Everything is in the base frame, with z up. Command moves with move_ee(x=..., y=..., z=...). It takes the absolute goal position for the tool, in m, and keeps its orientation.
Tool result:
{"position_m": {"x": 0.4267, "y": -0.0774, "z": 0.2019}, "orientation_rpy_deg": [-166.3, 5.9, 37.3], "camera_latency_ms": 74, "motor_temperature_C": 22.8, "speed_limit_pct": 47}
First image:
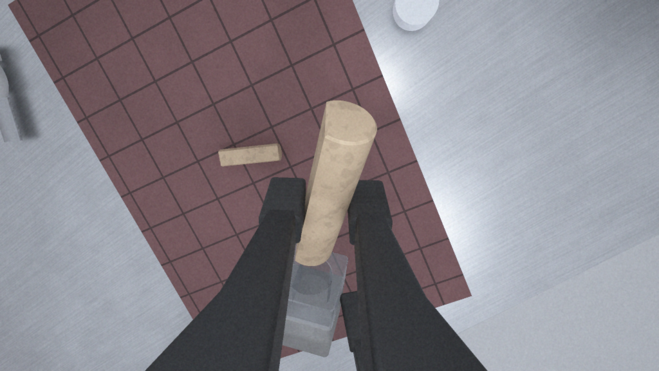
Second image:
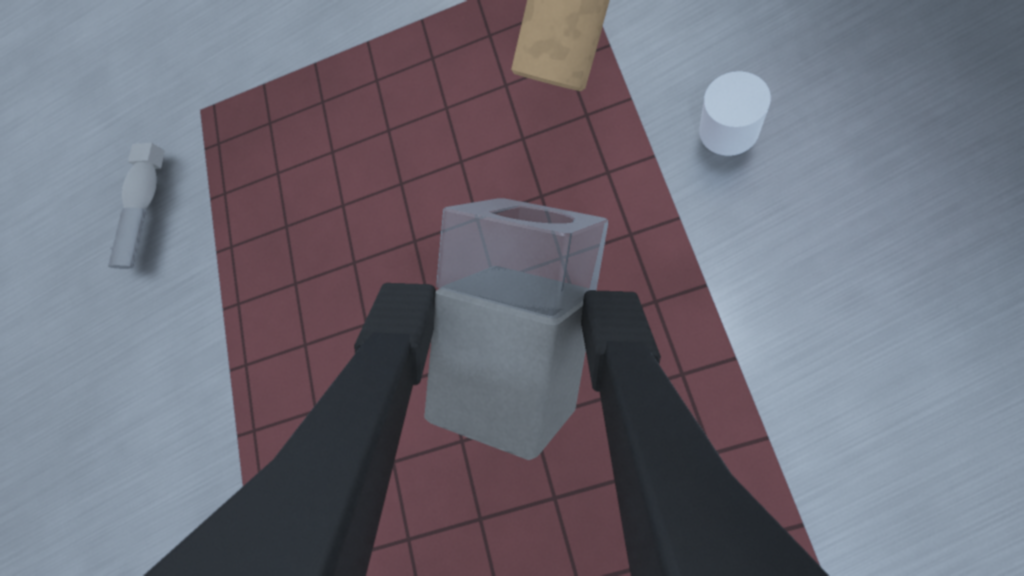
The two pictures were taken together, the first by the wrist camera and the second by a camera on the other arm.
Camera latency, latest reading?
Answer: 74 ms

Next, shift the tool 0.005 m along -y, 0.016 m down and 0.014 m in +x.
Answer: move_ee(x=0.4407, y=-0.0824, z=0.1859)
